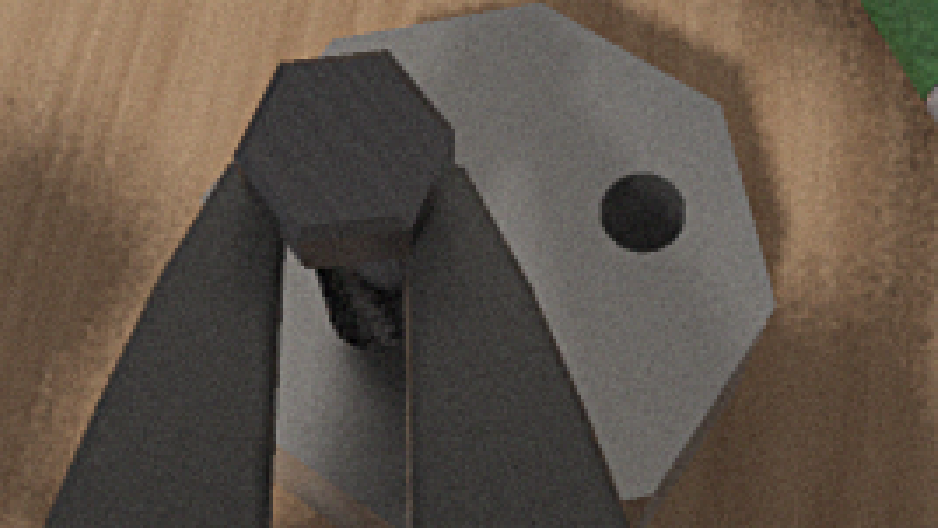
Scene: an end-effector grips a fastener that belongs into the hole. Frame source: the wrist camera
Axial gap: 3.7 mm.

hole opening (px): (643, 212)
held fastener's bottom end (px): (371, 310)
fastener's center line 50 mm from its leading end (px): (348, 171)
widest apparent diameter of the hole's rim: 87 px
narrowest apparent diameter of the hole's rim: 80 px
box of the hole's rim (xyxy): [599, 172, 686, 253]
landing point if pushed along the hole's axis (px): (374, 320)
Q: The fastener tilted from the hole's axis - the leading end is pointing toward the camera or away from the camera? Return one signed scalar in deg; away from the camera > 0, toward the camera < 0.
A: 5
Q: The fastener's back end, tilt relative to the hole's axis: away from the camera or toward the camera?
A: toward
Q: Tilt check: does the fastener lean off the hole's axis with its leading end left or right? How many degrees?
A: left, 3°
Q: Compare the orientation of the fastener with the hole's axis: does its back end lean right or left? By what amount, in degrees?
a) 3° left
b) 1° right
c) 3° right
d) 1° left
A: c
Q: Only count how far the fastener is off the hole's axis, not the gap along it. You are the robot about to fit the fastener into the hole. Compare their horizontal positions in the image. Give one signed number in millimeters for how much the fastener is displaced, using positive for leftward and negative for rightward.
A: +31.5 mm
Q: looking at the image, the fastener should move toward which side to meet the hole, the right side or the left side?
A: the right side
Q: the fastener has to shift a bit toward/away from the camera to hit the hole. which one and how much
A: away, 12.9 mm
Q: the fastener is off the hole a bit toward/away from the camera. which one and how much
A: toward, 12.9 mm
